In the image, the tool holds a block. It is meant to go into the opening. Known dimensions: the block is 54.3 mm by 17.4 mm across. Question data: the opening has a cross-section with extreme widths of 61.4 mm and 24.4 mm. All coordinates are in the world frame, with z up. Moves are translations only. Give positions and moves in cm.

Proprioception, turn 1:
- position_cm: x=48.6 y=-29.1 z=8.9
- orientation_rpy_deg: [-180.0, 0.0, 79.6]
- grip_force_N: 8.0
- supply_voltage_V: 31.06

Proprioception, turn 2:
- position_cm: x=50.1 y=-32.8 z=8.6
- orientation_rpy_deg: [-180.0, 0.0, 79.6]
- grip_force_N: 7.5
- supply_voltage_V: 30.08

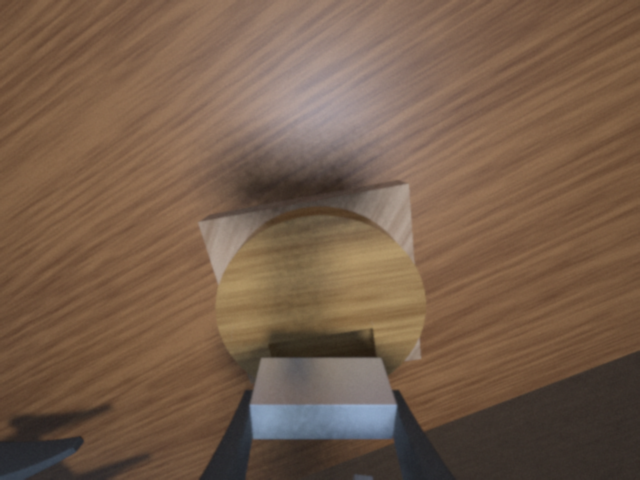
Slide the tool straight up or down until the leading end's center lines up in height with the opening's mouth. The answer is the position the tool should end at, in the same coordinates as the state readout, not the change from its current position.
x=50.1 y=-32.8 z=5.5
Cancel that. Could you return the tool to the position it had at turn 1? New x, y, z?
x=48.6 y=-29.1 z=8.9
